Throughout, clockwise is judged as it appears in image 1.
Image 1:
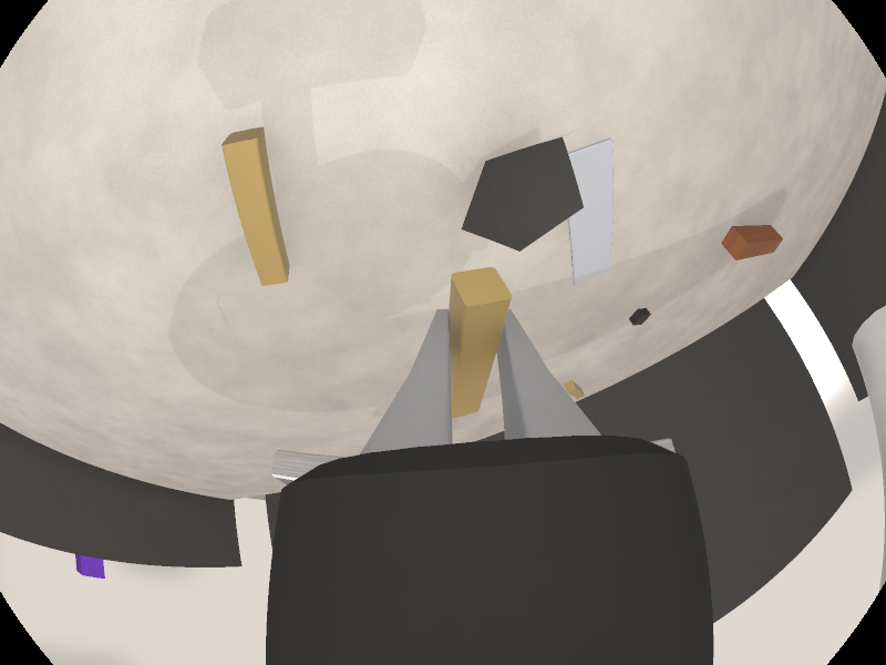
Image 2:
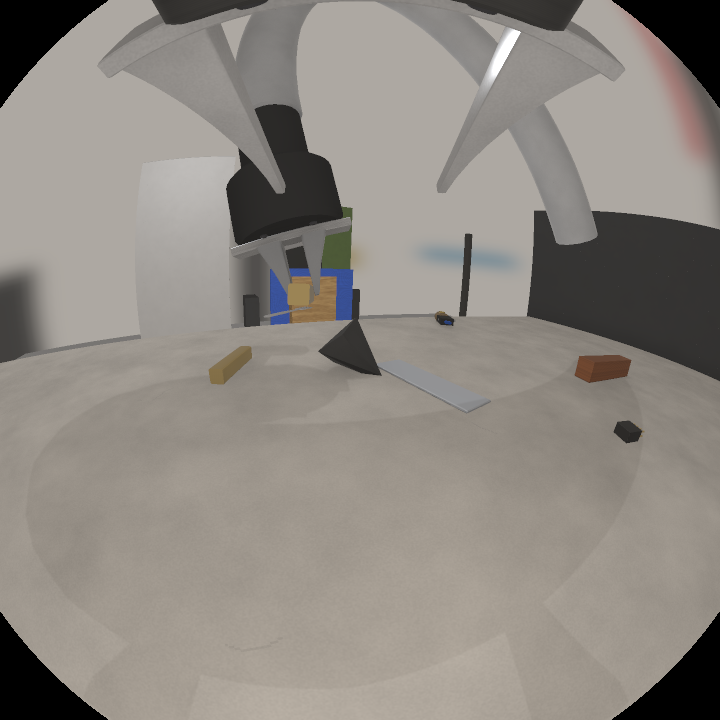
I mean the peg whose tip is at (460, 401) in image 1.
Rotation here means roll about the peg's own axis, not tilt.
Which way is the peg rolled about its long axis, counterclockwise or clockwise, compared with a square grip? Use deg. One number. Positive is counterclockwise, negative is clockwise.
16
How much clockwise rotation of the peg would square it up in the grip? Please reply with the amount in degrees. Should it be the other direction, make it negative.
16
